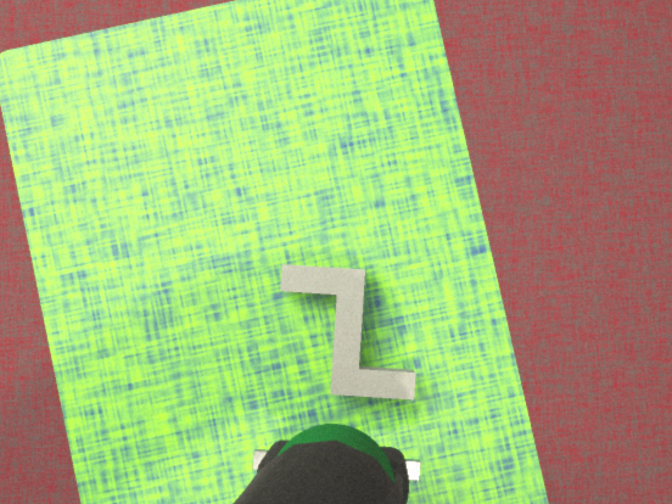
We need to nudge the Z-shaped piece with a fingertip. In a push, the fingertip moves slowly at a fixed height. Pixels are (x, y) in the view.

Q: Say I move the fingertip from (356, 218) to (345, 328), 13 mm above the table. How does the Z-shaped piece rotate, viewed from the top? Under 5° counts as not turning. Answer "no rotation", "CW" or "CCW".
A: no rotation

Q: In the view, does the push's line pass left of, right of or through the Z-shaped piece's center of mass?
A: Through it

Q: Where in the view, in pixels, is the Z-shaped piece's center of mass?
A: (348, 331)

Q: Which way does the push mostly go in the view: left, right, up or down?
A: down
